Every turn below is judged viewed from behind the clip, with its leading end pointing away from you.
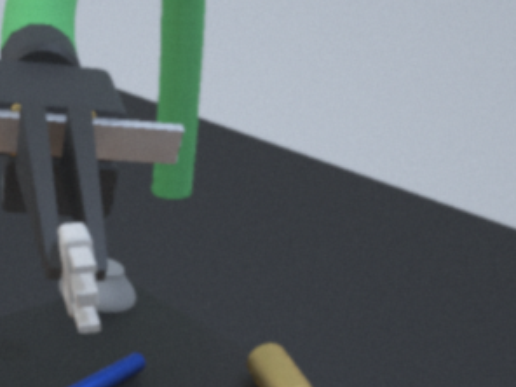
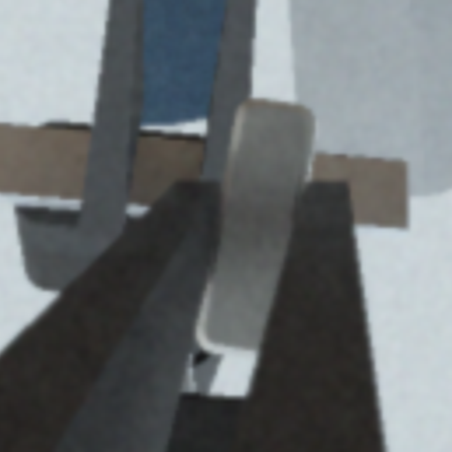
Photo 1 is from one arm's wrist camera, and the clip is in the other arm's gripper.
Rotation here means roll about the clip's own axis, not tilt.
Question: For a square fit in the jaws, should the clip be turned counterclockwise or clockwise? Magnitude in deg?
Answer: 9° counterclockwise
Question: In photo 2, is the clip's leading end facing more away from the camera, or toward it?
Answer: away
